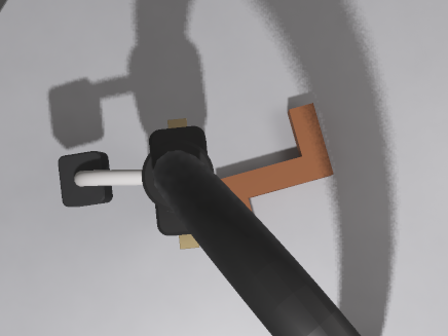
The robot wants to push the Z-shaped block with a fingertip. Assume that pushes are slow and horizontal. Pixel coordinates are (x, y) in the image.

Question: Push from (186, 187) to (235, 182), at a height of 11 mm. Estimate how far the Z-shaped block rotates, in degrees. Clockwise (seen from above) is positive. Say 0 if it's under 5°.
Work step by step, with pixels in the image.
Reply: In the image, it goes mostly right.
The center of mass is at (274, 177).
The push's line passes through the center of mass.
Pushing right, through the center of mass, slides it with almost no turn.
Answer: 0
